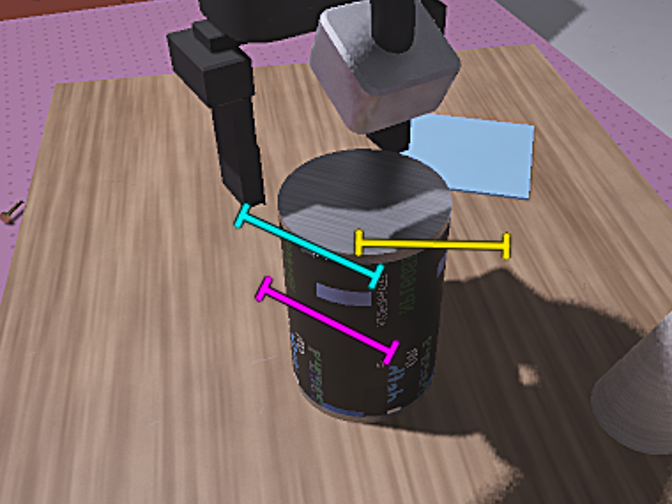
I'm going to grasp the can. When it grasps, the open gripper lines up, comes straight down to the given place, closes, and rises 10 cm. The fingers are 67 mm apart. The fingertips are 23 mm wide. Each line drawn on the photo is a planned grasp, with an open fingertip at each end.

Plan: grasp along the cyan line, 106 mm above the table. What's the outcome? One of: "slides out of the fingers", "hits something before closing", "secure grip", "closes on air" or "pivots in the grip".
slides out of the fingers
